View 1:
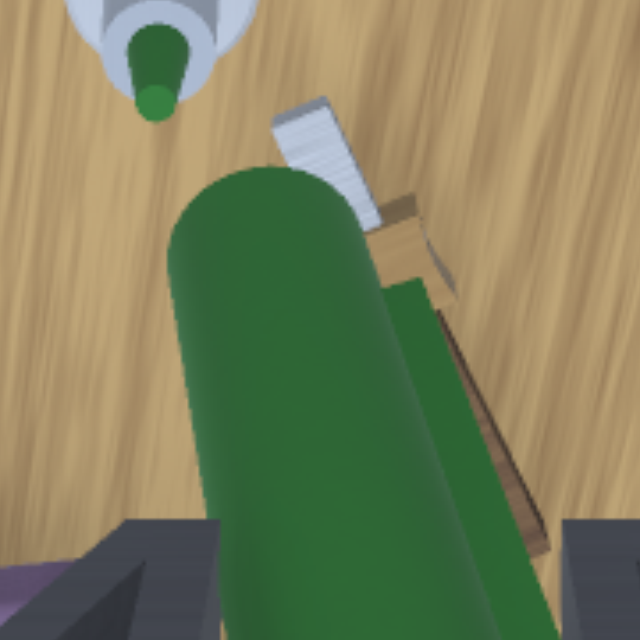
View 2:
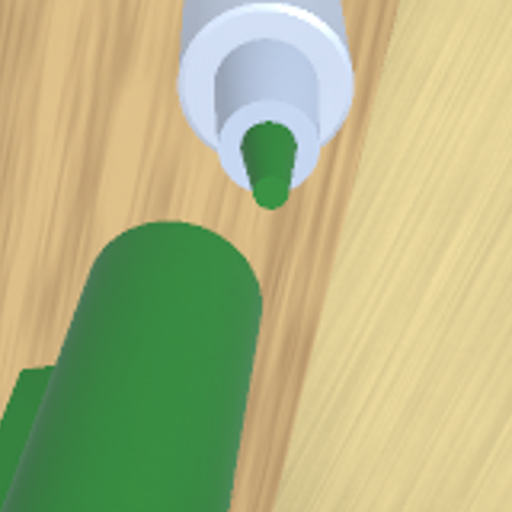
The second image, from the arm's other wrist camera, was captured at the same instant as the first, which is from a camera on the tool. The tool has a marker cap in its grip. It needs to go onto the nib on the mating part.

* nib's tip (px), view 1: (155, 103)
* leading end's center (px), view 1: (265, 254)
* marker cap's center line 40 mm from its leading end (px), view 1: (361, 633)
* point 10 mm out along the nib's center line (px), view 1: (153, 159)
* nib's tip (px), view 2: (271, 193)
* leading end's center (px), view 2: (173, 300)
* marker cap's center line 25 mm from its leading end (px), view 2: (126, 479)
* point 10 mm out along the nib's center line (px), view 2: (273, 243)
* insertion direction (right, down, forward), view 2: [0.08, -0.34, 0.94]
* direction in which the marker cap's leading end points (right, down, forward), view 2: [0.16, -0.33, 0.93]
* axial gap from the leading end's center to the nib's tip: 23.0 mm
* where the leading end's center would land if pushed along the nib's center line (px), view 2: (180, 178)
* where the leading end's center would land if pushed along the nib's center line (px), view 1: (257, 114)

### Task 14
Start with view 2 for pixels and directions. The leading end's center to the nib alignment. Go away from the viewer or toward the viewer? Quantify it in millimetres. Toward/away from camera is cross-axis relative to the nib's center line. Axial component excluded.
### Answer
away, 1.3 mm

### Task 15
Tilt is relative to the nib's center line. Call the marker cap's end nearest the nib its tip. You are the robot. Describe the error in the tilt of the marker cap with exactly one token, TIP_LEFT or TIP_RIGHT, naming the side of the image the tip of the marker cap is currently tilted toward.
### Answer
TIP_RIGHT

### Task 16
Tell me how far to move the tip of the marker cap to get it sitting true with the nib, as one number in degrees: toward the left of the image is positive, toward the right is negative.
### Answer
5°

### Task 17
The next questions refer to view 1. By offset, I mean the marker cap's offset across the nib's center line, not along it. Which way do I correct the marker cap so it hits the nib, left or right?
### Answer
left

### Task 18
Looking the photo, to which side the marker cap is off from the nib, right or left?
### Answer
Right

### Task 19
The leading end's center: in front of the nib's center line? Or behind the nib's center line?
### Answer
behind

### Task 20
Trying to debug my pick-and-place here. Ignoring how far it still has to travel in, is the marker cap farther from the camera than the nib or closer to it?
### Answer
Farther
